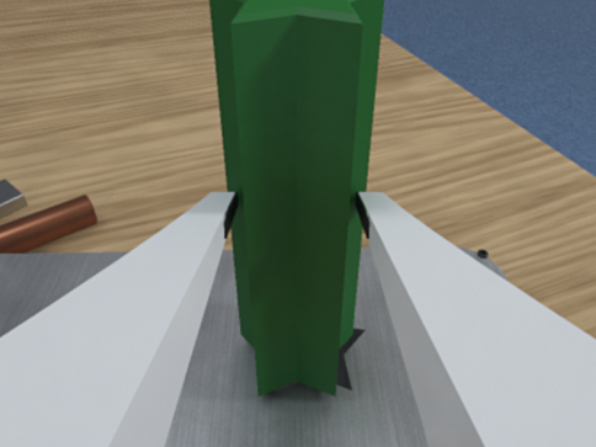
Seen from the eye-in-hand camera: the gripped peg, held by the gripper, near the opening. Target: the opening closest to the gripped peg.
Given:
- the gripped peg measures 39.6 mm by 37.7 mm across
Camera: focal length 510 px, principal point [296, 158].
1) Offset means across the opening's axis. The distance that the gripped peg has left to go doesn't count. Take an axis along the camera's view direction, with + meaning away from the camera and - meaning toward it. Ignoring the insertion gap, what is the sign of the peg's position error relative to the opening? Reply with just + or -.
-
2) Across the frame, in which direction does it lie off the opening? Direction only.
left
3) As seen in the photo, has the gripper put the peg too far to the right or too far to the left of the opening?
It has put it too far to the left.
